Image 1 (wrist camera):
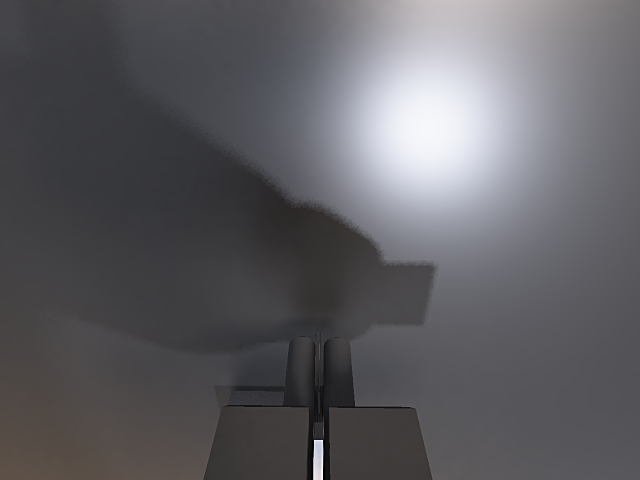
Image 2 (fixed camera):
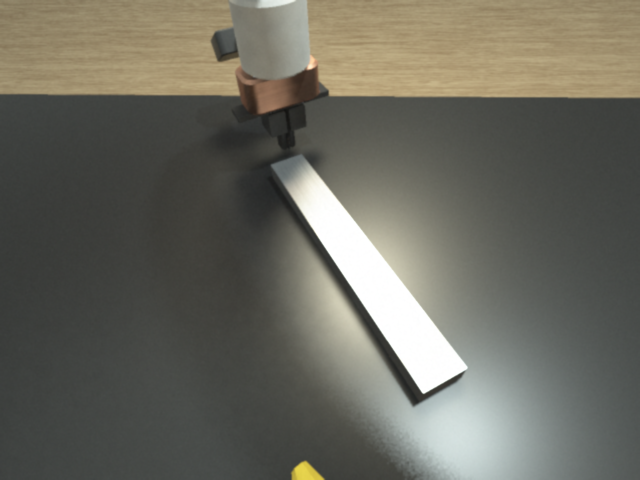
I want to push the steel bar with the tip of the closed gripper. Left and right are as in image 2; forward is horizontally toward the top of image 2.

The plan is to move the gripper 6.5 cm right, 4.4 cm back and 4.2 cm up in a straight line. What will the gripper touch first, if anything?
Nothing
